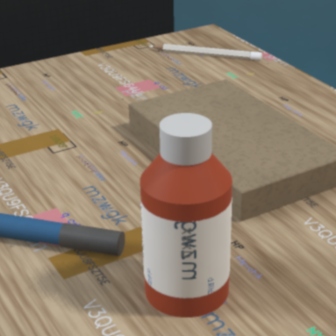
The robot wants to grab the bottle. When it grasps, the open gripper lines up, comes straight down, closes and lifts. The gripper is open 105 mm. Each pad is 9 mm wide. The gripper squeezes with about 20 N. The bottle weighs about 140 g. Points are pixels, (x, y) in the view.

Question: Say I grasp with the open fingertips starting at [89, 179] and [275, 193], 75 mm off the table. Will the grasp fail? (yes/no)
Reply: no
